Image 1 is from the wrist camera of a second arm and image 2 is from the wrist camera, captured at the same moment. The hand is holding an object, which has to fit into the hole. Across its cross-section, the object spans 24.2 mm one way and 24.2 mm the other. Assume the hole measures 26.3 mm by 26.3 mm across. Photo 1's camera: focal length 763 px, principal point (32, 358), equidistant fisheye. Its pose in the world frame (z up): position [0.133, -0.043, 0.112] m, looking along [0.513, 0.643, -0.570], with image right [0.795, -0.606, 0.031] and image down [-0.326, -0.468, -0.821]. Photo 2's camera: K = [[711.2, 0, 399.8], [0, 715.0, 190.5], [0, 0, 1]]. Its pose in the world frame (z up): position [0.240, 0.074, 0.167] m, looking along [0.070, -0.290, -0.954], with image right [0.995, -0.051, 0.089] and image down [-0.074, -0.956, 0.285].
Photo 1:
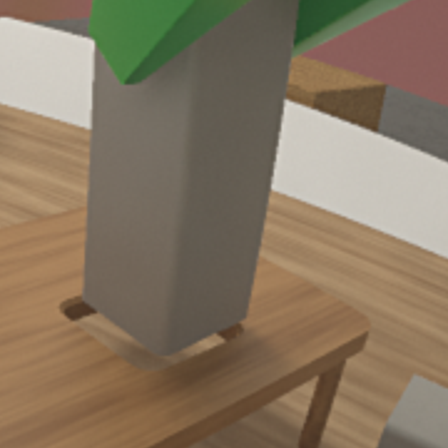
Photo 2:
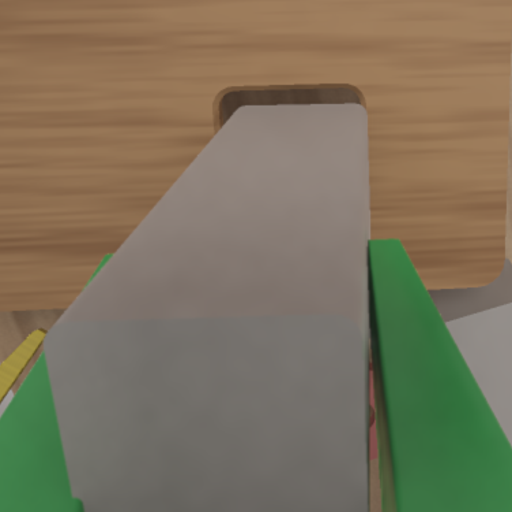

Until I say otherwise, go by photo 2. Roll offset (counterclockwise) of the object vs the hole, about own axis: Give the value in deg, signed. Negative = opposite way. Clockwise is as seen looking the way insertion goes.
0

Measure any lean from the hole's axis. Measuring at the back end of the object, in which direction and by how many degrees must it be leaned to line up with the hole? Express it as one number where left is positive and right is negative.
-3°

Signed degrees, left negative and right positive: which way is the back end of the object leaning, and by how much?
-3°

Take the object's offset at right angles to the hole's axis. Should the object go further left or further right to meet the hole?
left

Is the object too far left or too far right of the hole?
right

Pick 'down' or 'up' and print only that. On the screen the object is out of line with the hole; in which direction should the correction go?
up

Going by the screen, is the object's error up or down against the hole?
The error is down on the screen.

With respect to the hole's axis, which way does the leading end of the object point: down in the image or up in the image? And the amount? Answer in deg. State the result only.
Up, 2 degrees

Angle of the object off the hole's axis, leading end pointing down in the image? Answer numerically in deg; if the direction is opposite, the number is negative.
-2
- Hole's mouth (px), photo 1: (151, 317)
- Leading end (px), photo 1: (164, 306)
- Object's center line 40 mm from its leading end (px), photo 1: (187, 109)
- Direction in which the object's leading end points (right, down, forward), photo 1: [-0.01, 0.79, 0.61]
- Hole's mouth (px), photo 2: (293, 159)
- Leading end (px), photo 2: (303, 168)
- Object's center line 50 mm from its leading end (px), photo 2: (266, 288)
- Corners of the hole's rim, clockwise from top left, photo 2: (216, 92), (360, 88), (364, 222), (228, 228)
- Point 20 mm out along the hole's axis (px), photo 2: (286, 189)
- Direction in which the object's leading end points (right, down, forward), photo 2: [-0.04, -0.32, 0.95]
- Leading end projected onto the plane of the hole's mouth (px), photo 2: (304, 165)
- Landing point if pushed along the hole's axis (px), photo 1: (163, 316)

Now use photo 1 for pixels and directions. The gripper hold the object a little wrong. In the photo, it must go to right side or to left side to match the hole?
Left side

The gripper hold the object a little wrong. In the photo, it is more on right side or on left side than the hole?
Right side

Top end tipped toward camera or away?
toward

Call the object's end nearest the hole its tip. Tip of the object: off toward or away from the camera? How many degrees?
Away, 3°

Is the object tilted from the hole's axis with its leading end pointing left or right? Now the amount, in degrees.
Right, 1 degree
